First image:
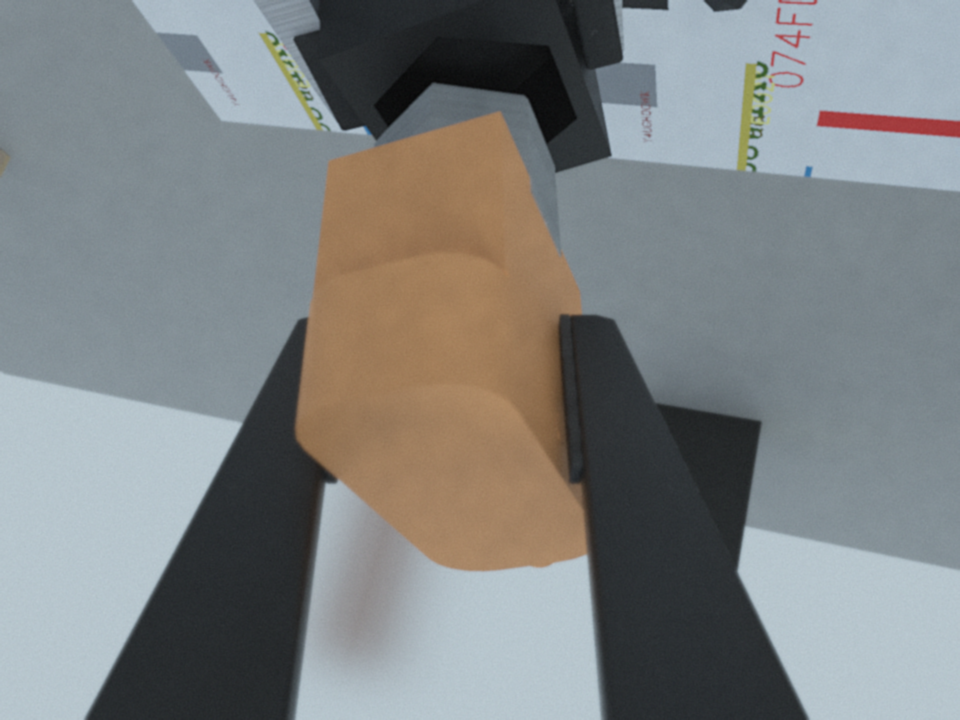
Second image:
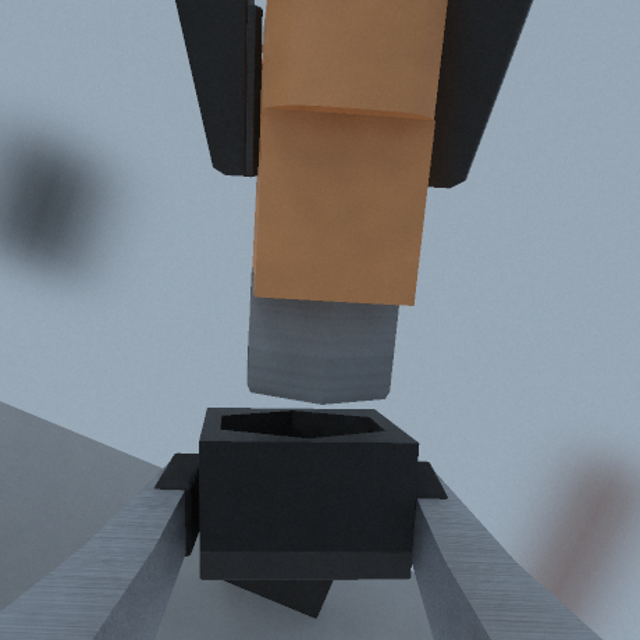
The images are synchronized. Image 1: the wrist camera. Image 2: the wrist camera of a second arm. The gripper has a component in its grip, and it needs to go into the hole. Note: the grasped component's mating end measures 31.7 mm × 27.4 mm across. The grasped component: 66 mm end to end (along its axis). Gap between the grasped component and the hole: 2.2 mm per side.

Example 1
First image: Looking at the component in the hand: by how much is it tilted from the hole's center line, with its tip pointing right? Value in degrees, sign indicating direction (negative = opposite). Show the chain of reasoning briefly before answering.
Tip at (465, 148)
50 mm back along its center line: (466, 394)
If it were straight, that would be at (489, 407)
The difference has a component of 21.5 px left
At about 6.87 px/mm, that's 21.5 / 6.87 = 3.1 mm
Its rear end leans asin(3.1 / 50) = 4° that way, so its tip points right
Answer: 4
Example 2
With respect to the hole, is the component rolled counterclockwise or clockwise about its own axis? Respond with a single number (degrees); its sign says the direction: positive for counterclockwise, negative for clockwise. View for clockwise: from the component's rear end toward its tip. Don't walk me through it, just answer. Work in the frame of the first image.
-1
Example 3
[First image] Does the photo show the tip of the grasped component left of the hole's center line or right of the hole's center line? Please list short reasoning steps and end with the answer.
Tip at (465, 148), hole at (477, 112)
Gap along the axis ≈ 7.1 mm
Pushed straight in, it lands at (462, 118)
Its miss has a component of 15.2 px left
Scale that way ≈ 5.64 px/mm
Offset = 15.2 / 5.64 = 2.7 mm
Answer: left
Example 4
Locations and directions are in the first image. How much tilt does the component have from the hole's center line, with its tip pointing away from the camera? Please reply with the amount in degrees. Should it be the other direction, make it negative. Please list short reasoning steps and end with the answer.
If it were straight, the component would be seen about 48° from end-on
It's seen about 43° from end-on
Its rear end leans 48 - 43 = 5° closer to the camera, so its tip points farther from the camera
Answer: 5
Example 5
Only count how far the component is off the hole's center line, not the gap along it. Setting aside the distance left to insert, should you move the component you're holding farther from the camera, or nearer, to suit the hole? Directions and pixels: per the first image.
Nearer
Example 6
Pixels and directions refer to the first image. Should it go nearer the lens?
Yes
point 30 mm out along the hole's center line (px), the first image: (491, 250)
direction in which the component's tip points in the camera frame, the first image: [-0.01, -0.84, 0.55]
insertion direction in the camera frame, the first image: [-0.08, -0.87, 0.48]
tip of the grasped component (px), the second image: (314, 387)
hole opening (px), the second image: (299, 422)
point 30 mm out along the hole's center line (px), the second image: (303, 269)
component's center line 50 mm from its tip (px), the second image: (335, 114)
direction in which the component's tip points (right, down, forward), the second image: [-0.06, 0.94, 0.33]
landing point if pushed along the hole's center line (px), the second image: (313, 422)
